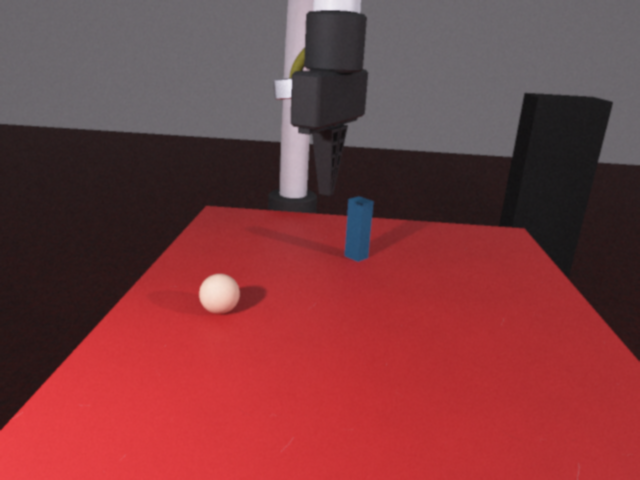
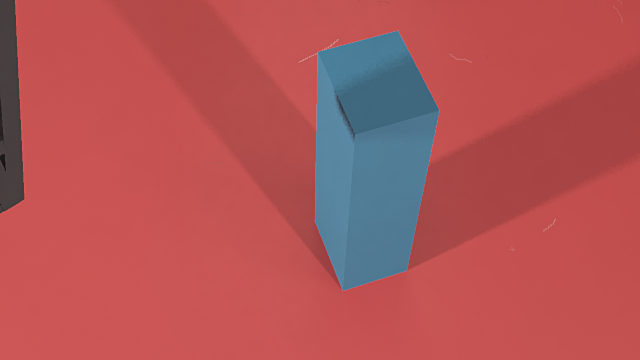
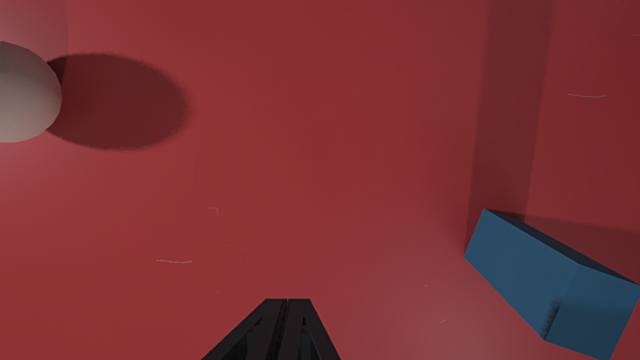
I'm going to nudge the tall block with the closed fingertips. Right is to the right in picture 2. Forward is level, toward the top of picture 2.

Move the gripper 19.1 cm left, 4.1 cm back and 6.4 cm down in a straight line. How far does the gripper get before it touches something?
All the way
